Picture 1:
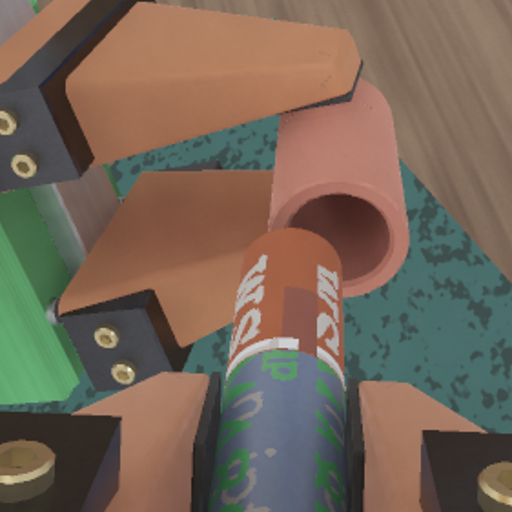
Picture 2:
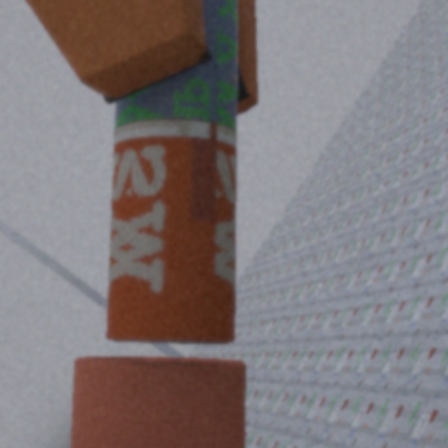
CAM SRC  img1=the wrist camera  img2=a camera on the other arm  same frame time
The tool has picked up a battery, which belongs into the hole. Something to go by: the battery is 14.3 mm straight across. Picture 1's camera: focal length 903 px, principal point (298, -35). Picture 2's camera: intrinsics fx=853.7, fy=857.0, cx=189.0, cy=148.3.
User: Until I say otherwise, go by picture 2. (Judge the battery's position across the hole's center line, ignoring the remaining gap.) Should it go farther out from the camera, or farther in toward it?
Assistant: Farther out from the camera, 7.4 mm.
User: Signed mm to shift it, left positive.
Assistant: 1.1 mm
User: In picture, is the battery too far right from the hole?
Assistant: Yes
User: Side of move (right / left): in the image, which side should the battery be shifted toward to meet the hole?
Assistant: Left
